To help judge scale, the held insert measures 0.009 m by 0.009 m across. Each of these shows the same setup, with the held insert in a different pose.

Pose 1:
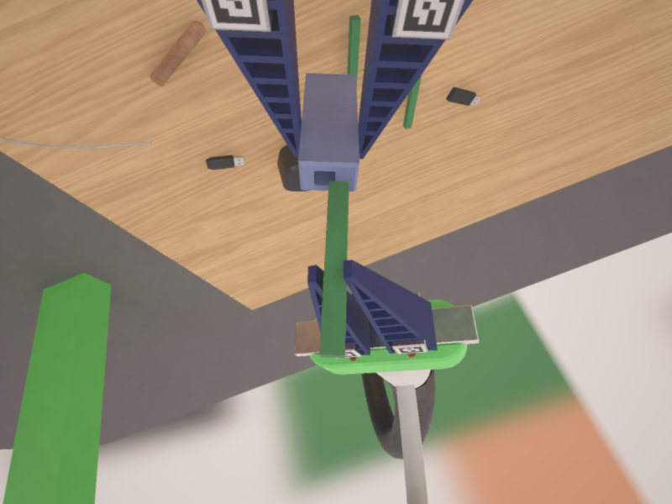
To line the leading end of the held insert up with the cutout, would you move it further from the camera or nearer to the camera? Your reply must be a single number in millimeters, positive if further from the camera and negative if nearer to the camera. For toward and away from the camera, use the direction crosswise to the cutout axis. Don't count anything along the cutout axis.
-4.7

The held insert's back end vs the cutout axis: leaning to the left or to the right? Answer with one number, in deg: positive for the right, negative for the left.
-2

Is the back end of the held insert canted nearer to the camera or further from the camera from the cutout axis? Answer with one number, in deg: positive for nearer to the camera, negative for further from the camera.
-7

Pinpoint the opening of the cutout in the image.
x=324, y=178

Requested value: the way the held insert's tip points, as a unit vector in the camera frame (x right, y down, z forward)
[0.03, -0.91, 0.41]

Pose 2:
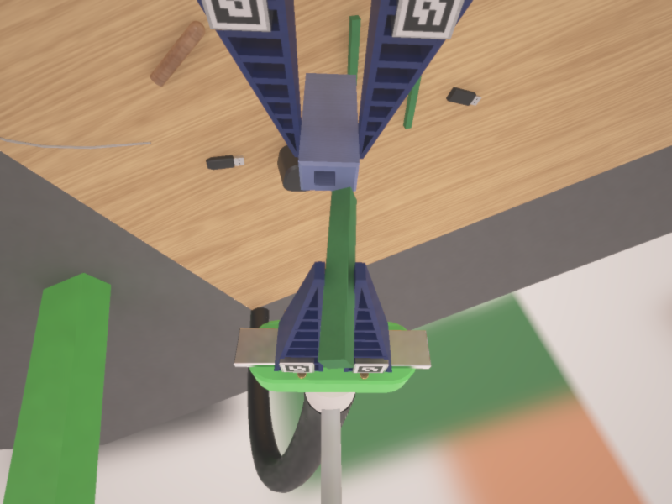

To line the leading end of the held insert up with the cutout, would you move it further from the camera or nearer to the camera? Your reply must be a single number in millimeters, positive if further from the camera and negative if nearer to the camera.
-3.8

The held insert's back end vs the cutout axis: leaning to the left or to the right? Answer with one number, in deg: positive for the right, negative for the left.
-3

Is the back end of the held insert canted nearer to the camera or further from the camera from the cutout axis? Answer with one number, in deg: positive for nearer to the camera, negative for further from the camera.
5

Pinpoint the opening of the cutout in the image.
x=324, y=178

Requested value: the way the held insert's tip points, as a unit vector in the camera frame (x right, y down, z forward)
[0.05, -0.81, 0.58]

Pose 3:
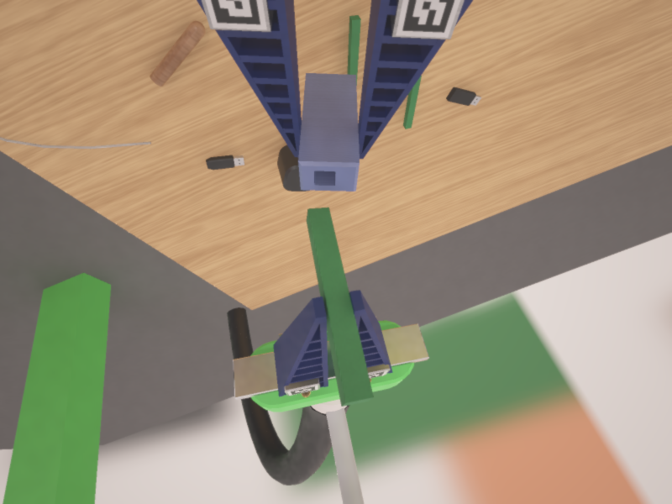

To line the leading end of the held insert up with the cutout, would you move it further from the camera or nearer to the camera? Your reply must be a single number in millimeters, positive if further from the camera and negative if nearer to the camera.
-2.0

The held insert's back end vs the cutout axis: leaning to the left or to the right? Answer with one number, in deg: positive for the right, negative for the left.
12

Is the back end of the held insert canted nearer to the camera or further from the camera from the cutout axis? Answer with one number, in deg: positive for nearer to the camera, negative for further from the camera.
0

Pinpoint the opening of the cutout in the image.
x=324, y=178

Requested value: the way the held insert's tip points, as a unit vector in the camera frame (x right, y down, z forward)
[-0.20, -0.85, 0.49]

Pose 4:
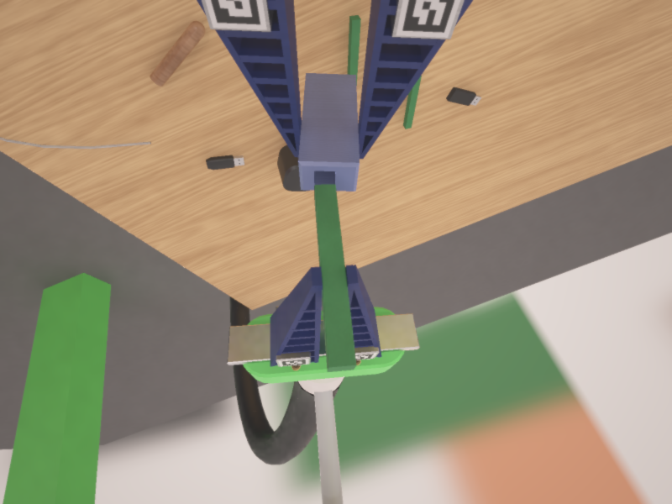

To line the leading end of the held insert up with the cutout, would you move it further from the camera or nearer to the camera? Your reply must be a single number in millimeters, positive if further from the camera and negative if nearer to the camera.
-0.1

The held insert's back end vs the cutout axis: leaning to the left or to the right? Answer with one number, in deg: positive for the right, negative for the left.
6

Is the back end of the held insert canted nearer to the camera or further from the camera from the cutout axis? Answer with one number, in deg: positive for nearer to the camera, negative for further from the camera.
-2

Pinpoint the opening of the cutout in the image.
x=324, y=178

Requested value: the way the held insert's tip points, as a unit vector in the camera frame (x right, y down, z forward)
[-0.10, -0.87, 0.48]

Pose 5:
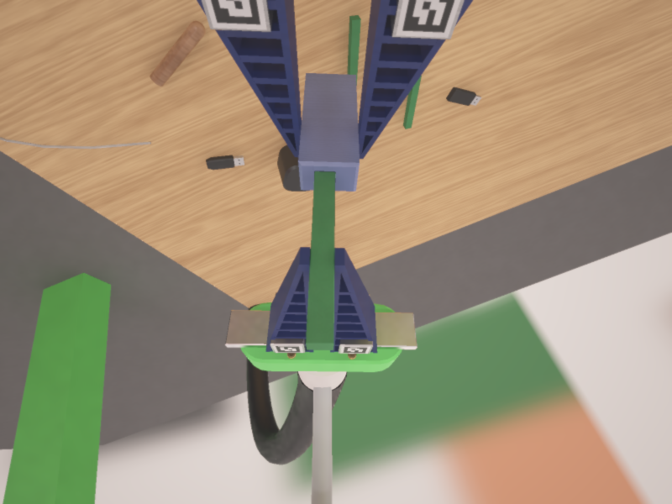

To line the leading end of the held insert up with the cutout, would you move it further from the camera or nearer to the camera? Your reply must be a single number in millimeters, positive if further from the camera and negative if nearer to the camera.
0.0

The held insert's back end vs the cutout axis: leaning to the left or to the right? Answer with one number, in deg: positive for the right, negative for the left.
0

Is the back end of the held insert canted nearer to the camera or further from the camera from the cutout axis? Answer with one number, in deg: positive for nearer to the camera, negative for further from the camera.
0

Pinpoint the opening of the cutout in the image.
x=324, y=178

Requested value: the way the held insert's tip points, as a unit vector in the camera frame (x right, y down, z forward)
[0.00, -0.86, 0.51]
